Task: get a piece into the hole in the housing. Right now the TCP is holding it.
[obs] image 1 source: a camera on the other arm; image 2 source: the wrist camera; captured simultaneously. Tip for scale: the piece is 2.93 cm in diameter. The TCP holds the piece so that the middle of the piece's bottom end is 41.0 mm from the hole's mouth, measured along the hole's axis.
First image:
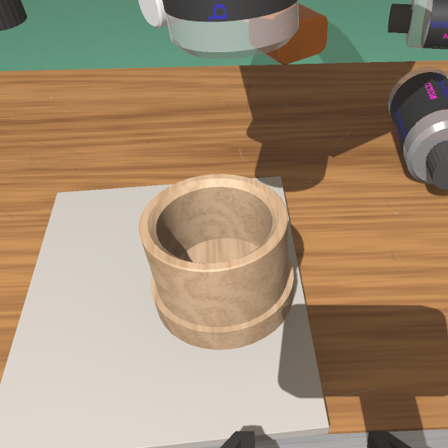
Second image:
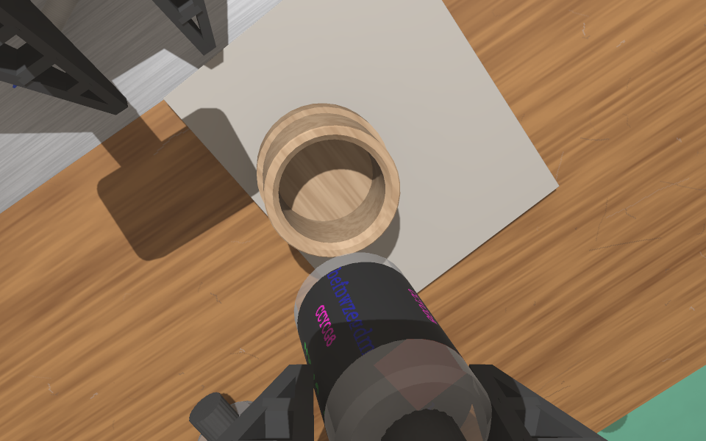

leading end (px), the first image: (235, 39)
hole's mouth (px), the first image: (213, 217)
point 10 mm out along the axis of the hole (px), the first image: (209, 187)
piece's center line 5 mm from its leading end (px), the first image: (232, 14)
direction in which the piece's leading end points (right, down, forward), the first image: [0.05, 0.67, 0.74]
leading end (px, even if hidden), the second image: (351, 302)
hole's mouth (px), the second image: (333, 194)
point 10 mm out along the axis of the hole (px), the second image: (337, 204)
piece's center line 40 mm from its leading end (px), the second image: (401, 406)
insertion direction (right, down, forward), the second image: [-0.16, -0.33, 0.93]
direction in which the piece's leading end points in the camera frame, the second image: [-0.24, -0.36, 0.90]
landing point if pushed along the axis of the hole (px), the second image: (331, 243)
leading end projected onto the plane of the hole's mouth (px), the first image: (247, 188)
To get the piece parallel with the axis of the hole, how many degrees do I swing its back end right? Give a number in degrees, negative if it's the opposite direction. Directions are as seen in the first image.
2
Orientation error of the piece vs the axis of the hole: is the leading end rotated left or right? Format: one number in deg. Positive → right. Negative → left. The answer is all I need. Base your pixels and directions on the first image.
2
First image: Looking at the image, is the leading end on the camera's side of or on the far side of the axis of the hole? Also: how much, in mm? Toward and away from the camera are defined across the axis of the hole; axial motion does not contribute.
far side, 12.0 mm
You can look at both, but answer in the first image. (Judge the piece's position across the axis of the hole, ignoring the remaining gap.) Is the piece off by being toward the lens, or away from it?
Away from the lens, 12.0 mm.
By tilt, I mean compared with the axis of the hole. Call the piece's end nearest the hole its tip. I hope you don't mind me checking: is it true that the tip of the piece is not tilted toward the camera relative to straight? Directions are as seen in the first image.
No
